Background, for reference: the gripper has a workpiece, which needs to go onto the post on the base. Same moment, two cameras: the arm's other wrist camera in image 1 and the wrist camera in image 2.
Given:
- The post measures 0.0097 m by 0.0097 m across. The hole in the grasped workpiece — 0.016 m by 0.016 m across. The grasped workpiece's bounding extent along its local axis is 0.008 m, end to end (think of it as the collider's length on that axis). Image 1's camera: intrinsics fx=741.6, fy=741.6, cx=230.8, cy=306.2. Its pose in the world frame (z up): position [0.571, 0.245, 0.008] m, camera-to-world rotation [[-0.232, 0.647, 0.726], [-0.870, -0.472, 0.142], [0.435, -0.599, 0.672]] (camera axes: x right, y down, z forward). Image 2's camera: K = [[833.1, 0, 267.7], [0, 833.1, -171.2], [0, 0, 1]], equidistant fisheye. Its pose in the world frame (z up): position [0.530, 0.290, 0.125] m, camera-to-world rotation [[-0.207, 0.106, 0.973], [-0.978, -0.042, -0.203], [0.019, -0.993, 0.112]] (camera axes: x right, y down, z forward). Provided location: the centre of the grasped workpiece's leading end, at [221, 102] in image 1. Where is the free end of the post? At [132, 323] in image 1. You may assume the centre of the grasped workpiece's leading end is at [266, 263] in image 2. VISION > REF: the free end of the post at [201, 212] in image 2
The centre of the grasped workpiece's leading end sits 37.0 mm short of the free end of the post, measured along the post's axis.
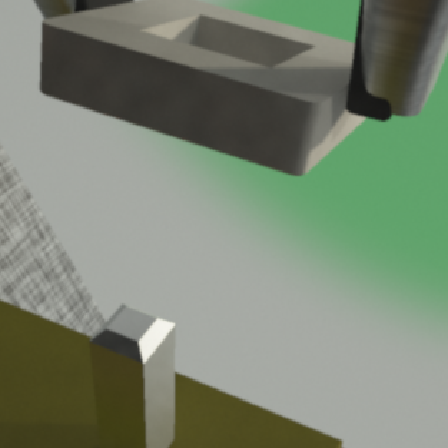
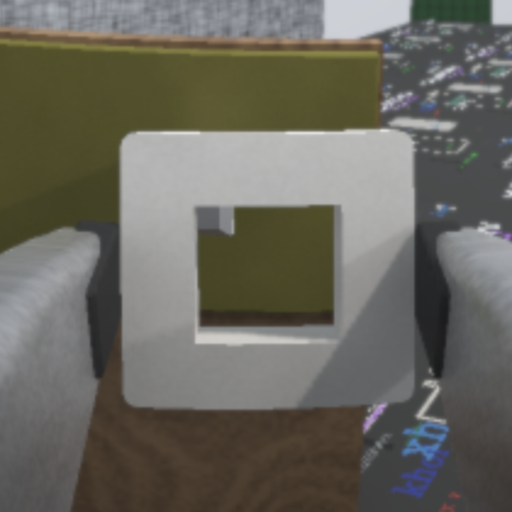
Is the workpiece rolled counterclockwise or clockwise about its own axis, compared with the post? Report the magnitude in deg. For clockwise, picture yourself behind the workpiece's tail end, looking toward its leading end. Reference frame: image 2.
1° counterclockwise
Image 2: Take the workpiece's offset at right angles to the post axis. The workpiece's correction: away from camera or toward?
Away from the camera.
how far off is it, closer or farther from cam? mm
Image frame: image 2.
closer, 7.7 mm
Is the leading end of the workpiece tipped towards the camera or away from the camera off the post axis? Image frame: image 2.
Away
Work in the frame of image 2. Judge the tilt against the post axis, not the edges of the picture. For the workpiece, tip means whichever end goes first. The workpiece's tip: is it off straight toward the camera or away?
Away, by 13°.
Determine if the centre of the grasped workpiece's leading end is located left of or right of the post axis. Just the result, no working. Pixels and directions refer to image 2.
Right
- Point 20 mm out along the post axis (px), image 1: [127, 219]
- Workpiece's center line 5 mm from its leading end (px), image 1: [228, 61]
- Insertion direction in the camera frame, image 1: [-0.06, 0.73, 0.69]
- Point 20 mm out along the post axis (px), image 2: [192, 259]
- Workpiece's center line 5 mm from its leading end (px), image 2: [267, 271]
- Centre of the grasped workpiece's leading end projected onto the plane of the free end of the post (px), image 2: [263, 174]
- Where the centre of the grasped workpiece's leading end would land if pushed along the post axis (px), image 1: [209, 317]
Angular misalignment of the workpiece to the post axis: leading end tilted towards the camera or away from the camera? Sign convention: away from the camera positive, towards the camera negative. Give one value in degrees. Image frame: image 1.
-11
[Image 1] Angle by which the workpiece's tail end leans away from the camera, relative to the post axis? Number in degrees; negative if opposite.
11
